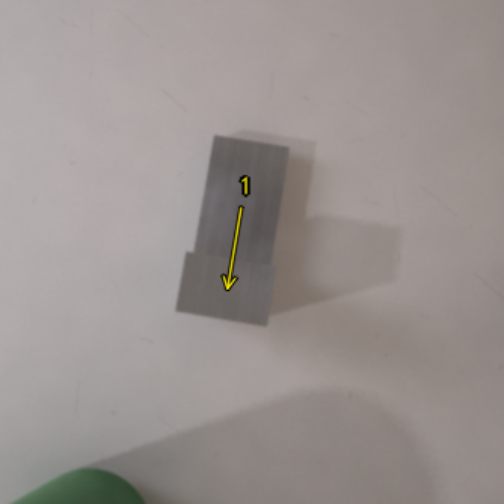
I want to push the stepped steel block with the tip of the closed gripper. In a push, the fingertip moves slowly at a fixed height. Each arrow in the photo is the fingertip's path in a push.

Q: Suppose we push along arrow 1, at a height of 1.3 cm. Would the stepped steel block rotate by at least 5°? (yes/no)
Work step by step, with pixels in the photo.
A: The push goes from (241, 207) to (227, 288).
In the photo, it goes mostly down.
The center of mass is at (232, 254).
The push's line passes through the center of mass.
Pushing down, through the center of mass, slides it with almost no turn.
Answer: no
